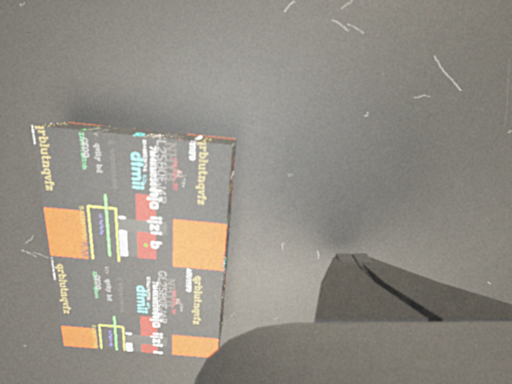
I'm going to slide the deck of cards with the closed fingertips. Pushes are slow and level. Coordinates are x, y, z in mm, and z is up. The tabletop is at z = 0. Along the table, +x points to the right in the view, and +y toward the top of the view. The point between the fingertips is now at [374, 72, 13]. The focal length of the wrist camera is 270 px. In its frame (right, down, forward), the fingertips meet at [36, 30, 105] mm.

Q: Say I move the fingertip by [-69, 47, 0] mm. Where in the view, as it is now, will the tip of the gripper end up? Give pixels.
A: [159, 147]

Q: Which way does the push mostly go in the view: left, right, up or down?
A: left

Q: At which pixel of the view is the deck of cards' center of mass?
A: [147, 246]

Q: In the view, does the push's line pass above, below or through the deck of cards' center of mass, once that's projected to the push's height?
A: Above it

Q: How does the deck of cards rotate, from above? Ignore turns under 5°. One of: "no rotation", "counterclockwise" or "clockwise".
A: counterclockwise

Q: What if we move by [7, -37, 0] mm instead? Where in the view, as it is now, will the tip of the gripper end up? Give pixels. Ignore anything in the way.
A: [355, 344]

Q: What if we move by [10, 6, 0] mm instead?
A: [376, 255]

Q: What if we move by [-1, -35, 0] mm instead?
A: [339, 341]

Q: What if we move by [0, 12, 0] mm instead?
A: [352, 242]

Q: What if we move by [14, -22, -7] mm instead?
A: [371, 303]
